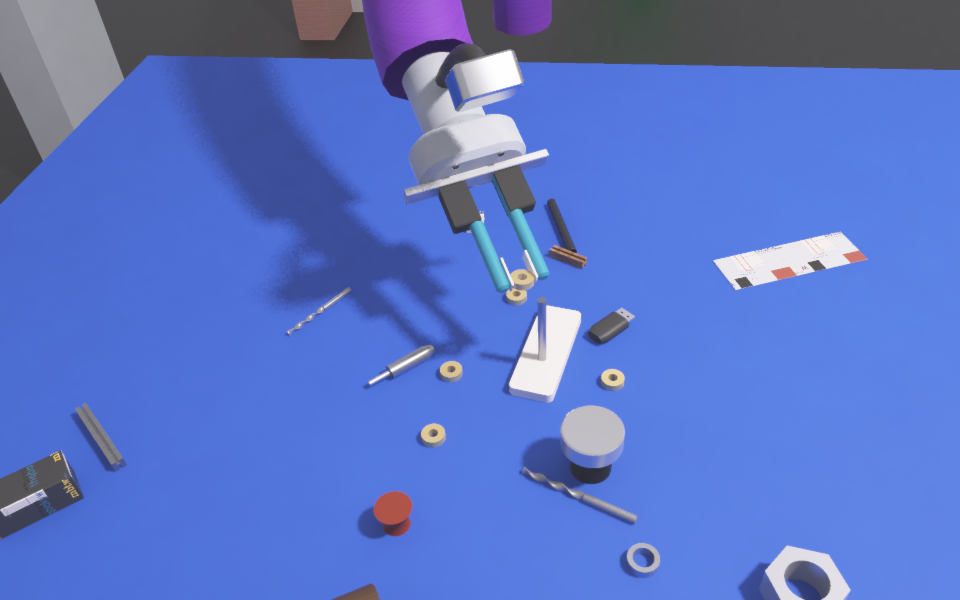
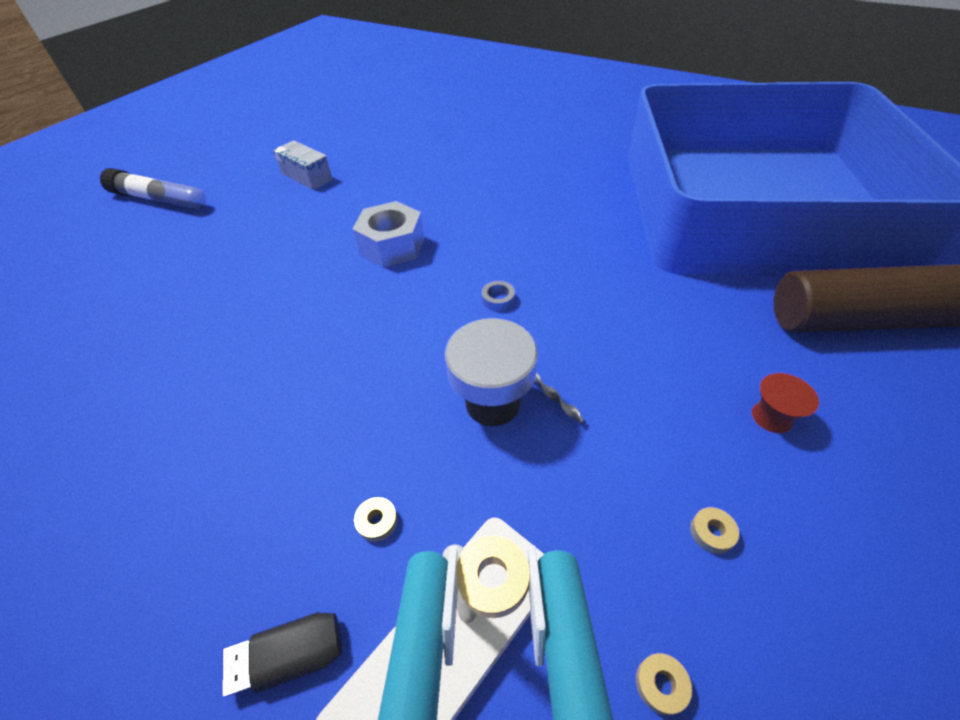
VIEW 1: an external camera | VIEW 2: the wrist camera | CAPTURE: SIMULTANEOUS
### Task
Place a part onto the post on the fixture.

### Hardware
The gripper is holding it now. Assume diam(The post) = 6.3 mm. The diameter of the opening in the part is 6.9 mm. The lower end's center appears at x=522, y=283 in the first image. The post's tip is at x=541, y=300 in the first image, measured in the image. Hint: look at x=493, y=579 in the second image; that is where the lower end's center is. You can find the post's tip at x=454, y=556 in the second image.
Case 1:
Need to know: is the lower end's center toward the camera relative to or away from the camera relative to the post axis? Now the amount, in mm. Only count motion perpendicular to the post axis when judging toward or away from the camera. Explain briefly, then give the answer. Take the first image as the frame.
The first image: lower end at x=522, y=283, post at x=541, y=300
The second image: lower end at x=493, y=579, post at x=454, y=556
Let g be the gap along the axis, d the offset away from the first image's camera, and s the offset to the right in the first image
s ≈ -13.3 mm
In the first image it looks 11.7 mm out along the axis: 0.74 g + 0.67 d + 0.01 s = 11.7
In the second image it looks -7.1 mm out along the axis: 0.33 g - 0.73 d + 0.59 s = -7.1
Solving: g = 12.0 mm, d = 4.4 mm
Answer: away, 4.4 mm
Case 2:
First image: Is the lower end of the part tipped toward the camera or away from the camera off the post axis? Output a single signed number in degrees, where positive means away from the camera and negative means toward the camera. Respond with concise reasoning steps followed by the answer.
If it were straight, the part would be seen about 49° from end-on
It's seen about 50° from end-on
Its top leans 50 - 49 = 1° away from the camera, so its lower end points toward the camera
Answer: -1
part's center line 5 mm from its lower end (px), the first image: x=522, y=277
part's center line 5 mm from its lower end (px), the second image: x=492, y=572
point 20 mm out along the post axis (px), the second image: x=447, y=526
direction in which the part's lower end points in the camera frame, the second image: [0.08, 0.65, 0.76]
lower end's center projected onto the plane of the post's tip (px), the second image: x=494, y=594
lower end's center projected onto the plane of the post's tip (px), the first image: x=522, y=296
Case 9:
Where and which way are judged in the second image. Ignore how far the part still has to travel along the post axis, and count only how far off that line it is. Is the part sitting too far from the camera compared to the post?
No
